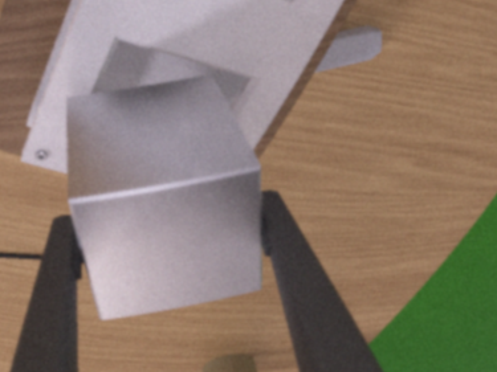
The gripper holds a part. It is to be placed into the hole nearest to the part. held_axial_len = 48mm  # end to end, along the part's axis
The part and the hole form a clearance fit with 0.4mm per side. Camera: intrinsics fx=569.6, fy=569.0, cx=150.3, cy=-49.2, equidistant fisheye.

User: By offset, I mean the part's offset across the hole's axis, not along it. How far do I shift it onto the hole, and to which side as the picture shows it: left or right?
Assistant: 5 mm to the right
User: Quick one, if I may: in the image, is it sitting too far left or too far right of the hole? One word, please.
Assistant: left
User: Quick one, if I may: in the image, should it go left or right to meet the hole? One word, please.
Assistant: right
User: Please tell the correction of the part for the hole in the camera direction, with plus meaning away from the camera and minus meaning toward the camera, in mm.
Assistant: -4 mm
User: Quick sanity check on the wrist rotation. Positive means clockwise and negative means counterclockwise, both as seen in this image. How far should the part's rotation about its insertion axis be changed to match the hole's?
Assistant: 27.6°
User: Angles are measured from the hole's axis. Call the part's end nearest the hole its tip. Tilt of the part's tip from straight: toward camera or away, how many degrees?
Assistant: Away, 8.4°
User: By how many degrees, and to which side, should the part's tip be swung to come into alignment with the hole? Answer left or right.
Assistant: 4.7 degrees, right
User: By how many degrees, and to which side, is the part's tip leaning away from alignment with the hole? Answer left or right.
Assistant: 4.7 degrees, left
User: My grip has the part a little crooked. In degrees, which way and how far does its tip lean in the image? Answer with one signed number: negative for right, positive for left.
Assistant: 4.7°
